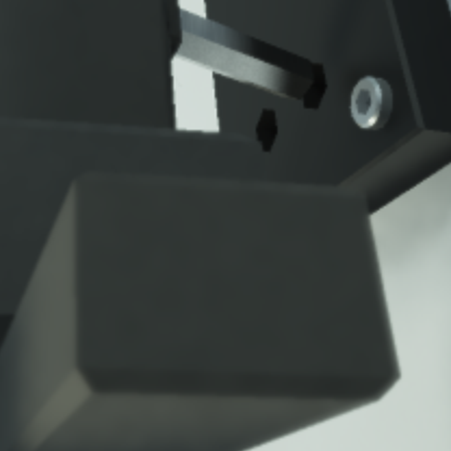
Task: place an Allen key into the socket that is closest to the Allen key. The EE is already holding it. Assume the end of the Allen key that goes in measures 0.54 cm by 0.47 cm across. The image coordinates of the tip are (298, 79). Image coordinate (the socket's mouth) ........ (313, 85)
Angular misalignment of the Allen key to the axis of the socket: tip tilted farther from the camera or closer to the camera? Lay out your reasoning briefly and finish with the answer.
If it were straight, the Allen key would be seen about 62° from end-on
It's seen about 47° from end-on
Its rear end leans 62 - 47 = 15° closer to the camera, so its tip points farther from the camera
So: Farther
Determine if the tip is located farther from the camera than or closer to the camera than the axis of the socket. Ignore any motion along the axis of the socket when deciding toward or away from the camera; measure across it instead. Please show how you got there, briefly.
Tip at (298, 79), socket at (313, 85)
Gap along the axis ≈ 3.4 mm
Pushed straight in, it lands at (325, 83)
Its miss has a component of 11.6 px closer to the camera
Scale that way ≈ 4.44 px/mm
Offset = 11.6 / 4.44 = 2.6 mm
So: Closer
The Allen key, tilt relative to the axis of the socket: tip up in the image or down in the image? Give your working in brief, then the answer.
Tip at (298, 79)
10 mm back along its center line: (233, 54)
If it were straight, that would be at (218, 67)
The difference has a component of 15.2 px up in the image
At about 9.06 px/mm, that's 15.2 / 9.06 = 1.7 mm
Its rear end leans asin(1.7 / 10) = 10° that way, so its tip points down in the image
So: Down
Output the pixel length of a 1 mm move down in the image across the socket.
8.5
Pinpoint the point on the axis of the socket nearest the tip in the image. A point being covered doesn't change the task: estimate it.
(287, 82)
